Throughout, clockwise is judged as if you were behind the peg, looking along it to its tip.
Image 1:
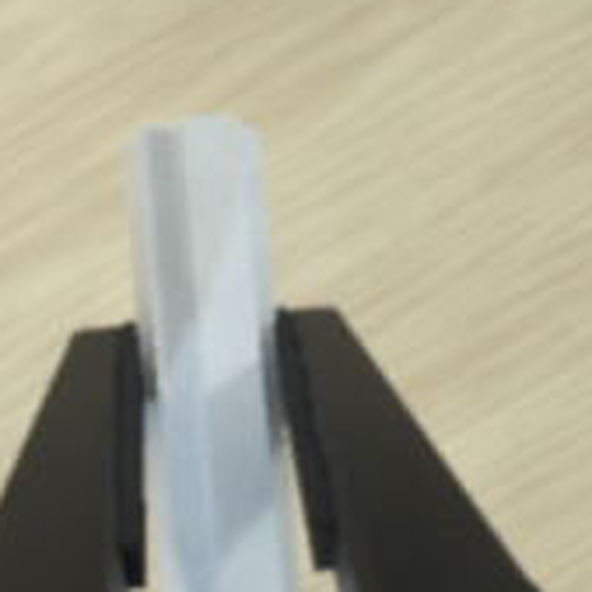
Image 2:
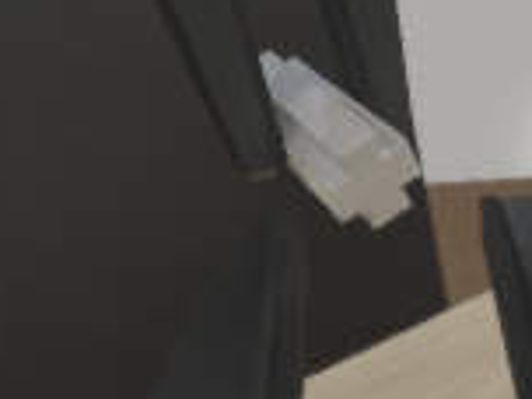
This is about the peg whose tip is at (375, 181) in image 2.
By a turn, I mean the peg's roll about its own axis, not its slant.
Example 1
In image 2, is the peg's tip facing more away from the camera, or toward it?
Toward
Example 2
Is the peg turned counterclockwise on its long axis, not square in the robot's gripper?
No
